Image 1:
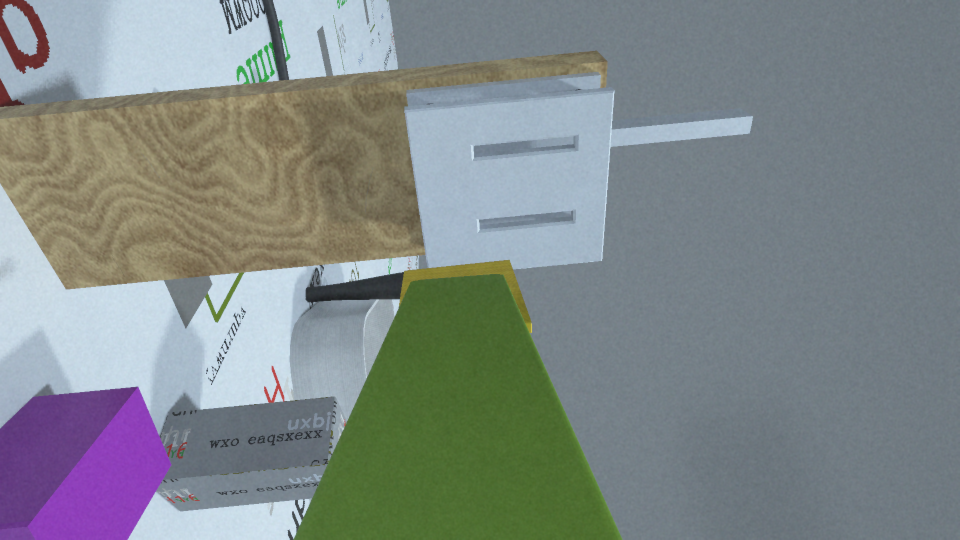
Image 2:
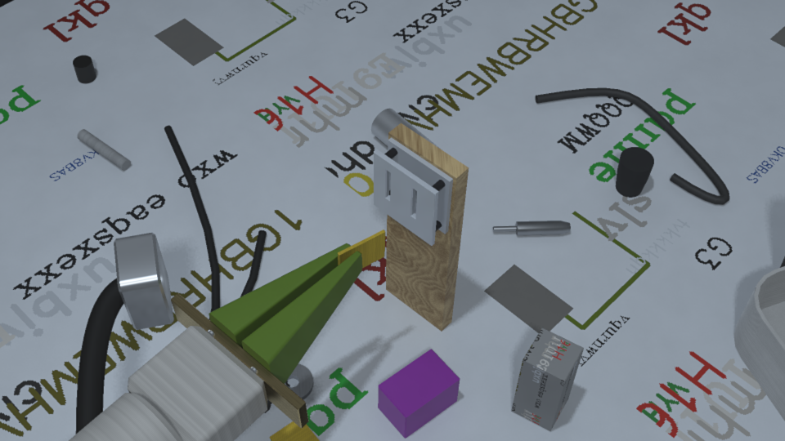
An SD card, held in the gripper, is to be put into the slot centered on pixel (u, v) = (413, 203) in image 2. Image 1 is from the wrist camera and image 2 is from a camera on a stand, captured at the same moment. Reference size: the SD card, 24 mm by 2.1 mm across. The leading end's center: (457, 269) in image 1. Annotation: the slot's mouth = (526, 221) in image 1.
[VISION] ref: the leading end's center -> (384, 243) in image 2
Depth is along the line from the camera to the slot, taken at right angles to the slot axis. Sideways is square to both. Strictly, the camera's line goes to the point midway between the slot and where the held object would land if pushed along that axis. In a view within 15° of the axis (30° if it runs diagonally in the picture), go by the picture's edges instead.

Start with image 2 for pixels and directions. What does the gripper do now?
Tilt the SD card's rear end 12.6° down in the image and 5.6° closer to the camera, pivoting on its leading end. Shift the SD card 6 mm up in the image and 18 mm closer to the camera. Then guide it straight in.
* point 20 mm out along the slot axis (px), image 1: (538, 264)
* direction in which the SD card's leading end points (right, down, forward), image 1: [-0.06, -0.35, 0.93]
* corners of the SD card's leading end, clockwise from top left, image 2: (383, 229), (385, 231), (384, 256), (383, 254)
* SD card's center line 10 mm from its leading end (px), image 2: (370, 250)
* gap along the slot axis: 23 mm
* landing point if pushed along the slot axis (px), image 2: (409, 221)
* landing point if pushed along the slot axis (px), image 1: (453, 219)
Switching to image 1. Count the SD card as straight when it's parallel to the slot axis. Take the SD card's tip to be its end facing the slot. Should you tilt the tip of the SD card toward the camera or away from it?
toward
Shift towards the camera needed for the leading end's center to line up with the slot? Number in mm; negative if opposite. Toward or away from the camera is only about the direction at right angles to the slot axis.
-4
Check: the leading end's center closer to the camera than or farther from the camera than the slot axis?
closer
